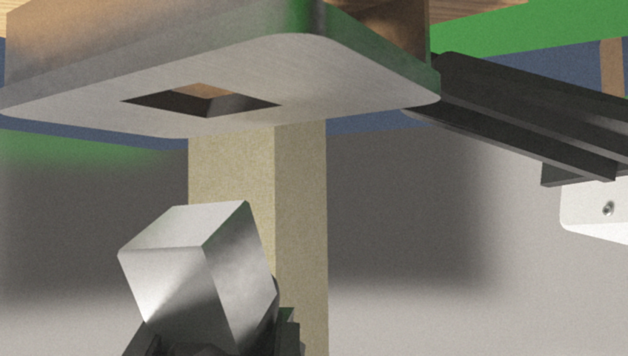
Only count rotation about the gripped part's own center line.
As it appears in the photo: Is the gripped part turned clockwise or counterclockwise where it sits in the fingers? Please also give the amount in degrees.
Clockwise, 19°
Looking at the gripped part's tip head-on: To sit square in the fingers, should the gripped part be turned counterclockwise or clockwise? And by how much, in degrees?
Counterclockwise, 19°
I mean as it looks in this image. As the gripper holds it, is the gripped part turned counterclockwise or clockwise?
Clockwise
